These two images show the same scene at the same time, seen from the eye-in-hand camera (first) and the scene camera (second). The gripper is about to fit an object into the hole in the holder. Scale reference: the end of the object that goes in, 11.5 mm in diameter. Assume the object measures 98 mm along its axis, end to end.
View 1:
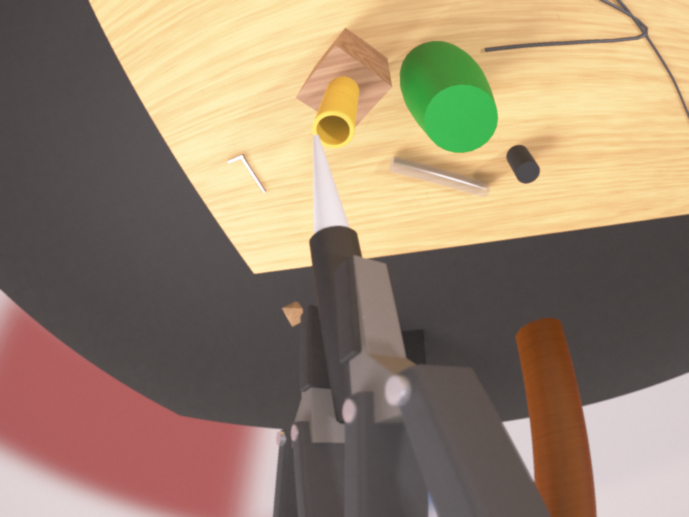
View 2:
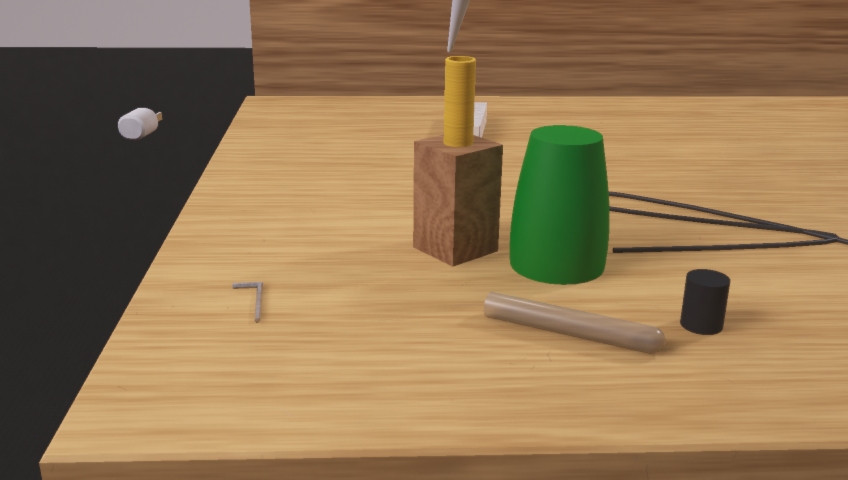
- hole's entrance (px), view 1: [333, 130]
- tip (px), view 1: [315, 136]
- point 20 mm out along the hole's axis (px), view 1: [326, 156]
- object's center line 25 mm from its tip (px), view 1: [324, 187]
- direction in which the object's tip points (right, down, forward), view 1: [-0.17, -0.89, 0.42]
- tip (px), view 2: [449, 51]
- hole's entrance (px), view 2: [460, 58]
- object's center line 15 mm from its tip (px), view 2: [454, 26]
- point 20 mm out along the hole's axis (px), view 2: [461, 20]
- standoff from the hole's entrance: 3.9 mm
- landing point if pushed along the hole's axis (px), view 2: [449, 58]
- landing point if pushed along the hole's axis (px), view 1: [317, 132]

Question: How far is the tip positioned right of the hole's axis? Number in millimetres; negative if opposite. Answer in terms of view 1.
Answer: -5.6

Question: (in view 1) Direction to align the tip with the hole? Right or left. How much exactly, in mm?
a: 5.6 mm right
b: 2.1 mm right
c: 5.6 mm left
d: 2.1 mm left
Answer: a

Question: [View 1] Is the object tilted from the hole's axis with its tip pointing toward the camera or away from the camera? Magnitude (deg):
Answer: 13° toward

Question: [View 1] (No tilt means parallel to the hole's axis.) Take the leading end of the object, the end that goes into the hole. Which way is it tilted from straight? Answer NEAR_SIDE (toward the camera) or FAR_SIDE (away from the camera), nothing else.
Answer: NEAR_SIDE

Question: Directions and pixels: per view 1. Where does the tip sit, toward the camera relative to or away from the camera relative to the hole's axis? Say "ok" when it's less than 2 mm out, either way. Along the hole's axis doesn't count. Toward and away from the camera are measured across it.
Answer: away

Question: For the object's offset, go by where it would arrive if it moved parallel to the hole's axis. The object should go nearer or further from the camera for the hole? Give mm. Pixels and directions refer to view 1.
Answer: Nearer, 2.5 mm.

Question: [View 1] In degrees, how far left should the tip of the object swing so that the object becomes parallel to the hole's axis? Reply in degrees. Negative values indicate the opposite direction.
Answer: -18
